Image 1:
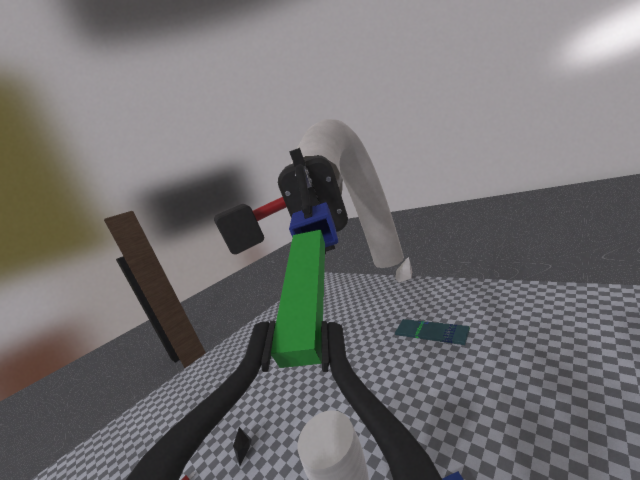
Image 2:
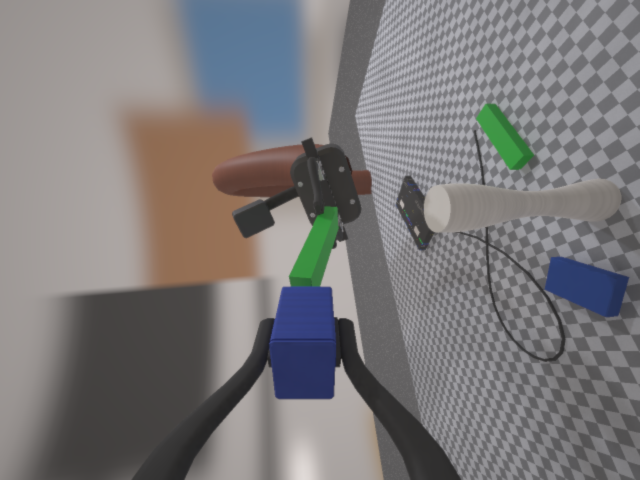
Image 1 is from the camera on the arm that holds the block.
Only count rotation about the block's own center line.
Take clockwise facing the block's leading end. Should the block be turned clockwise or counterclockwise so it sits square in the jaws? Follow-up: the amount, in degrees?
Counterclockwise, 16.5 deg
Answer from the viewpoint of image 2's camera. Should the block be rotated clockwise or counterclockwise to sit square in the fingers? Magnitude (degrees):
Counterclockwise, 16.5 deg
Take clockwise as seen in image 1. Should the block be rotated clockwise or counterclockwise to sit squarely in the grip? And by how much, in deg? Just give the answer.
Clockwise, 16.5 deg
